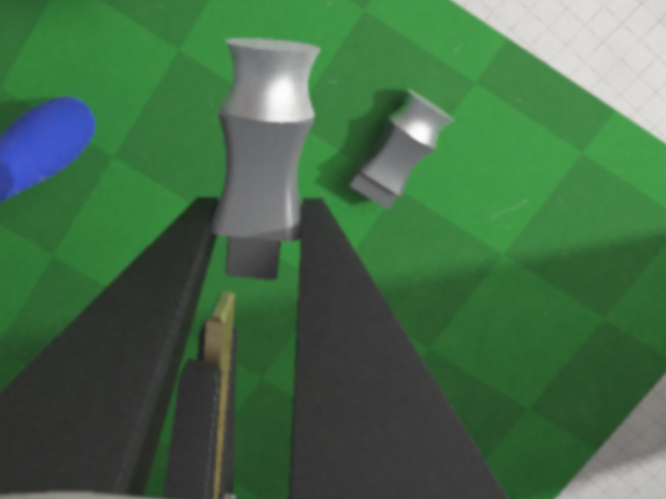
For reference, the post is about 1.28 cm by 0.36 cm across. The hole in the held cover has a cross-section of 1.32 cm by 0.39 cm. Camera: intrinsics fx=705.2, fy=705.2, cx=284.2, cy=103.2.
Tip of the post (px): (221, 303)
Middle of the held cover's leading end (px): (254, 260)
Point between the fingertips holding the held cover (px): (260, 211)
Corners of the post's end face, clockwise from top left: (223, 291), (230, 292), (220, 317), (212, 315)
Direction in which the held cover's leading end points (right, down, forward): [-0.09, 0.98, 0.17]
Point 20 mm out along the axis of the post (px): (228, 219)
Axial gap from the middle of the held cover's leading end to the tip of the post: 11 mm
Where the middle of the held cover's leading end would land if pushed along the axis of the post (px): (250, 306)

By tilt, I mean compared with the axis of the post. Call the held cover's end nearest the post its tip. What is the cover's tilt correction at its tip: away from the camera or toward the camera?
The tip needs 4° away from the camera.

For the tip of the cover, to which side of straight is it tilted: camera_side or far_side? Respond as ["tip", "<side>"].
["tip", "camera_side"]

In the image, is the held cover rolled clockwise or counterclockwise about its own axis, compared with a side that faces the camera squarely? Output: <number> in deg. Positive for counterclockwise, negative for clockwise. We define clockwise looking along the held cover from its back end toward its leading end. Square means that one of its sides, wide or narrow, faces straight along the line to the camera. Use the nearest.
-3

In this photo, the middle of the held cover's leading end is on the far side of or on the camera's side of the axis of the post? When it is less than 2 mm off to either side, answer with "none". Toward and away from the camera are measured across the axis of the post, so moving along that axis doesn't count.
none

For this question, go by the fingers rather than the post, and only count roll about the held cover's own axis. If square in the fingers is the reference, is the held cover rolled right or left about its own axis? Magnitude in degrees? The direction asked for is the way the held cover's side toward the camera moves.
0°

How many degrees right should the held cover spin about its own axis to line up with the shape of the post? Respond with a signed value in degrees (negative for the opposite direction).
-5
